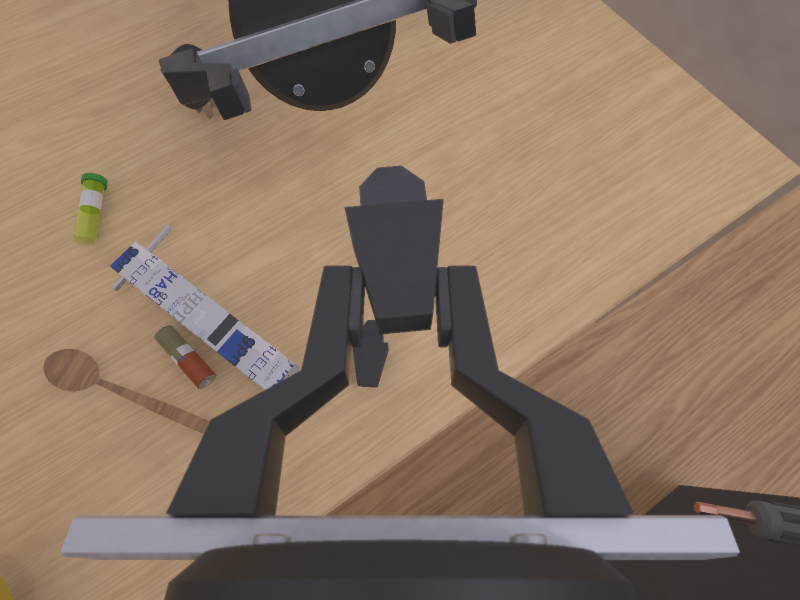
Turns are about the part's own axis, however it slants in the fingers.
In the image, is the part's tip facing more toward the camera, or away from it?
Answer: away

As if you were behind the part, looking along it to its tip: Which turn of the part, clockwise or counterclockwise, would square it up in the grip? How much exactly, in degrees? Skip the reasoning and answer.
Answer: 1° clockwise

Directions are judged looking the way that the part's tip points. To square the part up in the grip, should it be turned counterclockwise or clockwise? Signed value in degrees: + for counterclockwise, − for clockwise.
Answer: -1
